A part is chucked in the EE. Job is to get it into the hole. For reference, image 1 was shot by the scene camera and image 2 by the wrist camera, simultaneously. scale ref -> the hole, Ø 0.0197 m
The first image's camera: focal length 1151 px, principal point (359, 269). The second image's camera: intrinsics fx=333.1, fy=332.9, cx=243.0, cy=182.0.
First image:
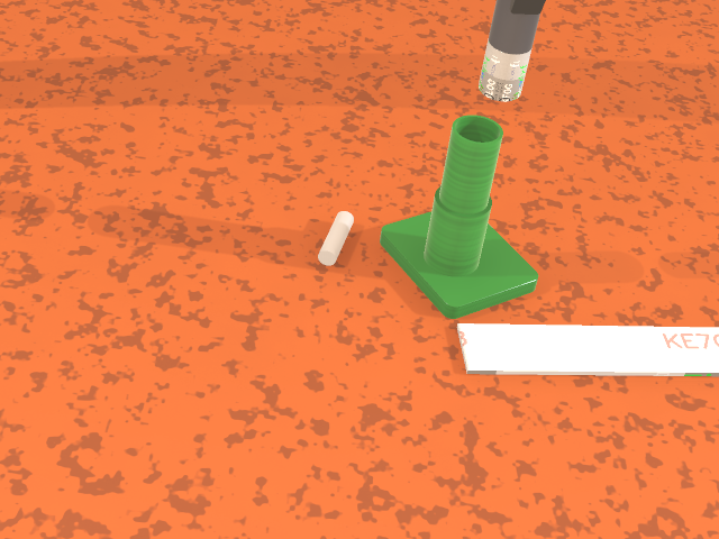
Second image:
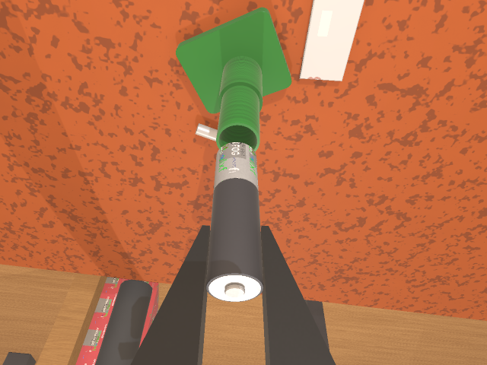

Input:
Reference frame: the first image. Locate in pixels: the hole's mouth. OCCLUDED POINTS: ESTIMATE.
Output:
(477, 129)
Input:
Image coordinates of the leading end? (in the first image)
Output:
(499, 89)
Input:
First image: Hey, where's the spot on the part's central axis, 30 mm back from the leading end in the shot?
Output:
(513, 28)
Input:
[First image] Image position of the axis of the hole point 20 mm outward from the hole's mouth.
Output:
(485, 90)
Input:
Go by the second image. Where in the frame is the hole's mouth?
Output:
(237, 141)
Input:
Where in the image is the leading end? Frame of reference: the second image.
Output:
(236, 157)
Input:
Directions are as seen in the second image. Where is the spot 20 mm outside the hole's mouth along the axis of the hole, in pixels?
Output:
(236, 167)
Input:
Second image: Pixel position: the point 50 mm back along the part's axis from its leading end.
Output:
(235, 249)
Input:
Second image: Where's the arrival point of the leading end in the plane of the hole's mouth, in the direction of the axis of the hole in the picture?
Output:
(238, 131)
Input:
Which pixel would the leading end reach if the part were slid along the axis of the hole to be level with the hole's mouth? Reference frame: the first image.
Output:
(491, 129)
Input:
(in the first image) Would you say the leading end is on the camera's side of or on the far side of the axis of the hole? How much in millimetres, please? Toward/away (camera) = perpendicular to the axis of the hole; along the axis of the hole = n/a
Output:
Far side, 2 mm
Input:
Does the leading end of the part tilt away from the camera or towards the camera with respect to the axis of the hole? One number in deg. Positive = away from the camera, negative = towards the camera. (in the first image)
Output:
2
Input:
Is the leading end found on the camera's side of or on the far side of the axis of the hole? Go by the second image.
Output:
Camera's side
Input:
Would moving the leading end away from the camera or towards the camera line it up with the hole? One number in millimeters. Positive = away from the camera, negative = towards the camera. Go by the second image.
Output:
6
